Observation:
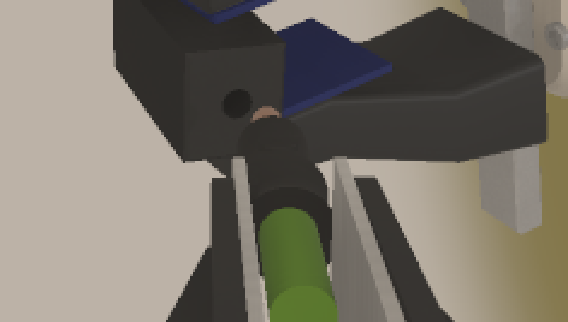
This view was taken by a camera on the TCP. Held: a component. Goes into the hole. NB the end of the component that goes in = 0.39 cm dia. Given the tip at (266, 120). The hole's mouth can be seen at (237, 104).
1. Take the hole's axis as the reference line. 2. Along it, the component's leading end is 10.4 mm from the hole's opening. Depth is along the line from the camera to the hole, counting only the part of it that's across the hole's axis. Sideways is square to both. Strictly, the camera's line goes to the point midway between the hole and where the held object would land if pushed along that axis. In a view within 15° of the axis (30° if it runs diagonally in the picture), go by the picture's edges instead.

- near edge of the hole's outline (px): (228, 93)
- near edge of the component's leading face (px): (257, 109)
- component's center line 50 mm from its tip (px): (294, 269)
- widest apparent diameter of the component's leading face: 30 px
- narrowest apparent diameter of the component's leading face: 28 px
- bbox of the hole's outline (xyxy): [222, 89, 252, 118]
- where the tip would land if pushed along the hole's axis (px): (239, 90)
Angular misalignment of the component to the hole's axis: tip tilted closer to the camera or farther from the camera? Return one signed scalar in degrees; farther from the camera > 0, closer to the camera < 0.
18.3
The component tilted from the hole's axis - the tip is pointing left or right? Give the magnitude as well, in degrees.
right, 8.8°
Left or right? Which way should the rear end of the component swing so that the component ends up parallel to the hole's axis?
right
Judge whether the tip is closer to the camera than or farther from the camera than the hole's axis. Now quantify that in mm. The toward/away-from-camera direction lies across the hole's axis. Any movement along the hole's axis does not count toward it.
closer, 1.4 mm
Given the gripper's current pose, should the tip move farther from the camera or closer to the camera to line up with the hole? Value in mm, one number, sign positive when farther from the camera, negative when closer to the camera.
1.4
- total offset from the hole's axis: 2.1 mm
